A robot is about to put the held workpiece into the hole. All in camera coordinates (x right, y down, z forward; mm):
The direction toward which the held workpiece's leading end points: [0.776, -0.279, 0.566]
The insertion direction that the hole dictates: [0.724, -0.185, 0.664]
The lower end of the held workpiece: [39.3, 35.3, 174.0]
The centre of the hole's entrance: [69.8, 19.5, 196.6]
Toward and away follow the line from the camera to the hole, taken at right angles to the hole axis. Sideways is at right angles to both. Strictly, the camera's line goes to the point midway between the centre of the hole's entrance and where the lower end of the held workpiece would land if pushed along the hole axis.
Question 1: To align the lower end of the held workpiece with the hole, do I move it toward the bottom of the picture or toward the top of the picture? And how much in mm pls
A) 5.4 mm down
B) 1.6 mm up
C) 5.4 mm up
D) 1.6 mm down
C
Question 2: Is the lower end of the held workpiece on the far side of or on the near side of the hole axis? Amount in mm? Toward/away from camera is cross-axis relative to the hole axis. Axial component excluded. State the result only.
7.7 mm to the far side
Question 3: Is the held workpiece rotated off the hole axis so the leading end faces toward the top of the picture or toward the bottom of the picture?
up
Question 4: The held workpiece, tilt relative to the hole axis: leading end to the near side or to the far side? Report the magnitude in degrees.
8° to the near side
